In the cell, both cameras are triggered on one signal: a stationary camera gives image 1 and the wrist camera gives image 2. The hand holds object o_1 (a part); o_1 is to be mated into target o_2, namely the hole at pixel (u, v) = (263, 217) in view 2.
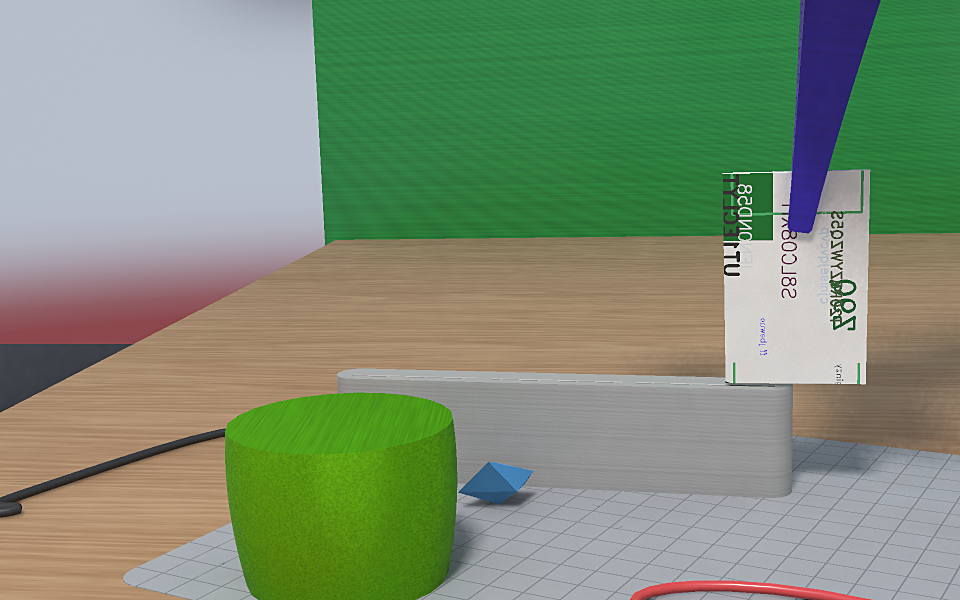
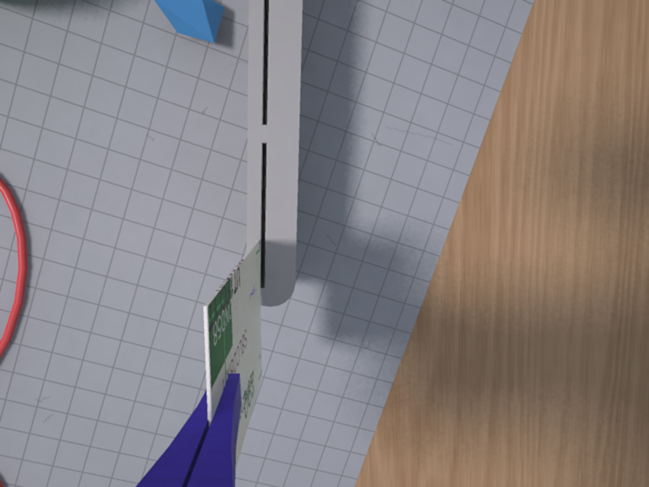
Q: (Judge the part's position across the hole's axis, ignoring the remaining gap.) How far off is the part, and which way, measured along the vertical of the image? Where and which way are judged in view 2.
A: 35.5 mm toward the bottom

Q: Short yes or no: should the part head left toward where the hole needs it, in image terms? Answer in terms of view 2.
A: No

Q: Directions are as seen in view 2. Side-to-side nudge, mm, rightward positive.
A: 2.3 mm

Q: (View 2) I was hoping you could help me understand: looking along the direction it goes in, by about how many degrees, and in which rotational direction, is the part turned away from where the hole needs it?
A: 2° counterclockwise

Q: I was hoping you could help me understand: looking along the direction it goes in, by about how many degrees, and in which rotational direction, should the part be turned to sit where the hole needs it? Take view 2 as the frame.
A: 2° clockwise

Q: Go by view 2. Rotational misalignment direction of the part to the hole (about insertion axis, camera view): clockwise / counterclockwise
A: counterclockwise

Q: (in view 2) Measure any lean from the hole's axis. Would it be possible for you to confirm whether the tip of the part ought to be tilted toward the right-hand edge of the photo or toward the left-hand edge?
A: It ought to be tilted toward the left-hand edge.

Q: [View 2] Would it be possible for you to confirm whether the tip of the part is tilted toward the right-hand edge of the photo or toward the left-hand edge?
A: It is tilted toward the right-hand edge.
